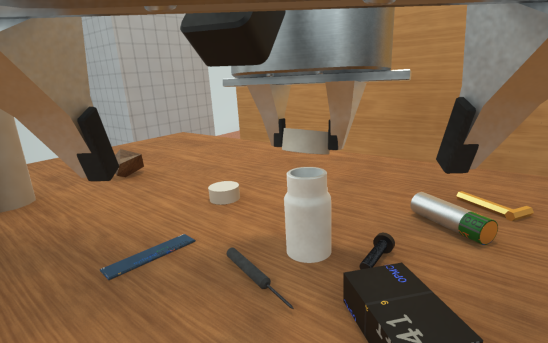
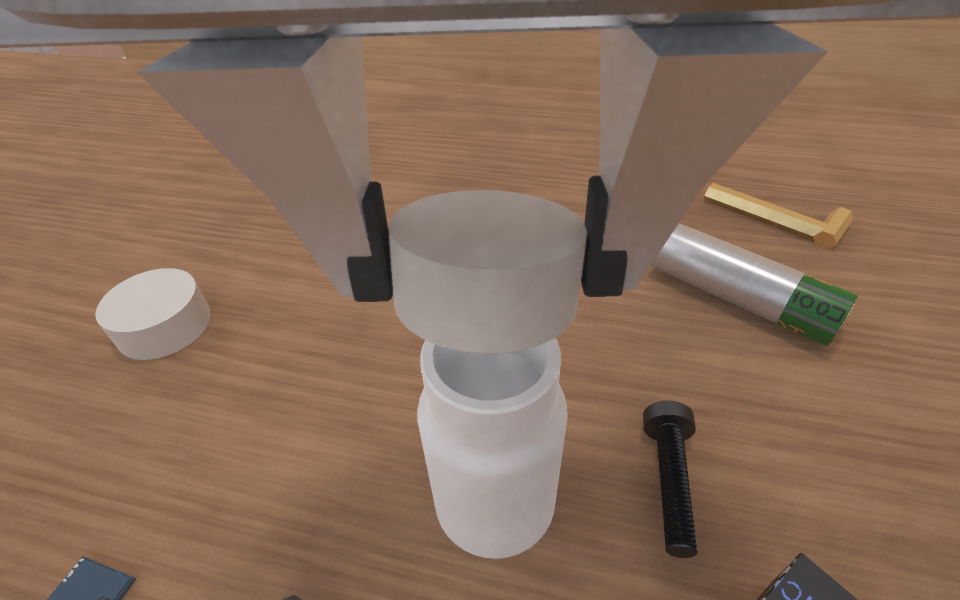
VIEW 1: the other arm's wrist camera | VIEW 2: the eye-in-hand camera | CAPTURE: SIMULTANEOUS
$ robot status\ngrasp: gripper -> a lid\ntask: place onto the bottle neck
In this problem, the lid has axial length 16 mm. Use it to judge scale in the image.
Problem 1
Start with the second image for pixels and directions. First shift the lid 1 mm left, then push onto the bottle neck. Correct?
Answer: No. That move goes the wrong way. Tilt the lid's back end 3.2° left and 12.9° toward the camera, pivoting on its leading end. Shift the lid 1 mm right. Then push it straight on.
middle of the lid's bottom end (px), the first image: (305, 152)
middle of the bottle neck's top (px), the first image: (306, 172)
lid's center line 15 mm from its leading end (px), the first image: (307, 131)
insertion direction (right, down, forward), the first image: [0.06, 0.95, 0.29]
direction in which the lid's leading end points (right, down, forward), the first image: [-0.09, 0.99, 0.12]
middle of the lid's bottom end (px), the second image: (485, 299)
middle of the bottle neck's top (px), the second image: (490, 352)
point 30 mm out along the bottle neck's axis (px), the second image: (486, 239)
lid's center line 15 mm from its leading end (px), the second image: (487, 227)
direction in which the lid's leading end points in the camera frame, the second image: [-0.02, 0.86, 0.50]
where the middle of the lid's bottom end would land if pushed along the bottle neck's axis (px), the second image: (487, 351)
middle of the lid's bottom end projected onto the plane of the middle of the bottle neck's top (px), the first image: (306, 172)
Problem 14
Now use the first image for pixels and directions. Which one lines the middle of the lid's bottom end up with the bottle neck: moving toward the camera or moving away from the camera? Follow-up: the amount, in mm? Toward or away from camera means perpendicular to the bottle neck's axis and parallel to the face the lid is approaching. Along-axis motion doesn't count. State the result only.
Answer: 0 mm
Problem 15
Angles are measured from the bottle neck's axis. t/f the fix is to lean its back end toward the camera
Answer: true
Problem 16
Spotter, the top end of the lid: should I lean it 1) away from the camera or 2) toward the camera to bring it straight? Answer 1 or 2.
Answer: 2
